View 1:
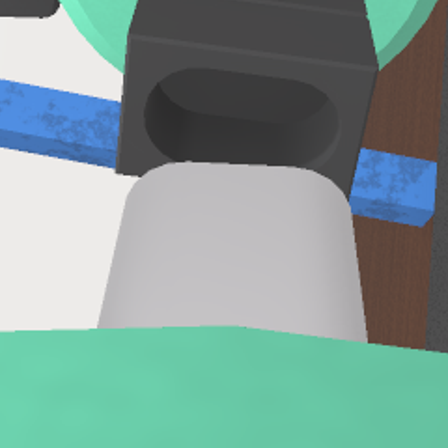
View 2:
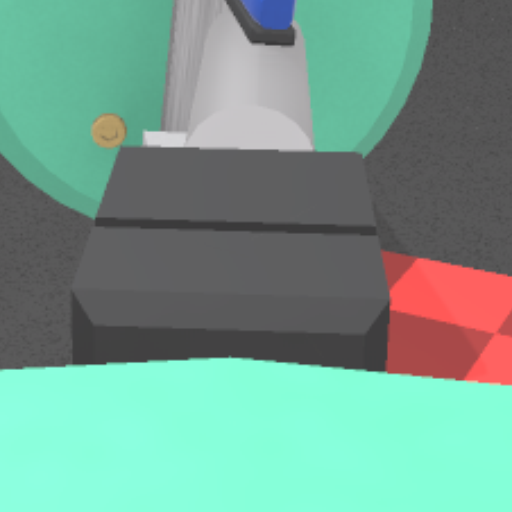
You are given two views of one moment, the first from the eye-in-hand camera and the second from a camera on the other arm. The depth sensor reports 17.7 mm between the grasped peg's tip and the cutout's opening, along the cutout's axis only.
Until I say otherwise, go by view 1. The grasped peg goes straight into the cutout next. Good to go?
No. Roll the grasped peg 5.5 degrees clockwise, as seen from its back end. Then guide it straight in.
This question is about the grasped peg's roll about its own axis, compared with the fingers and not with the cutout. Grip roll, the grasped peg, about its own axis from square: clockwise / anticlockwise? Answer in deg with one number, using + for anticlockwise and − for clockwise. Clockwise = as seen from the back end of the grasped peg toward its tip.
0.0
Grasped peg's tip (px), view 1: [237, 219]
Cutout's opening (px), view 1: [242, 124]
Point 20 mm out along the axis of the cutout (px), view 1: [236, 234]
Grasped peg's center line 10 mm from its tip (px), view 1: [234, 289]
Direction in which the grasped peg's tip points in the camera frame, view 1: [0.04, -0.48, 0.88]
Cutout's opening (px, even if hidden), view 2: [237, 312]
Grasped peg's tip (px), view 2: [242, 216]
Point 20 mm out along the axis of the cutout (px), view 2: [243, 206]
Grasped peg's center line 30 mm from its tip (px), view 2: [249, 109]
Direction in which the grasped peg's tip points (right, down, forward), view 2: [-0.04, 0.29, -0.96]
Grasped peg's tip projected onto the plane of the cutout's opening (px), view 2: [236, 312]
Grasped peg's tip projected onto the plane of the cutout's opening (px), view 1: [242, 124]
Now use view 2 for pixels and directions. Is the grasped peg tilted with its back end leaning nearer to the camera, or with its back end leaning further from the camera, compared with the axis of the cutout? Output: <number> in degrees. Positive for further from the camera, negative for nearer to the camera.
+0.1
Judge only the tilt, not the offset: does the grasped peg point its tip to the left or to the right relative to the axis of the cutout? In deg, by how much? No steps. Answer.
0.0 degrees
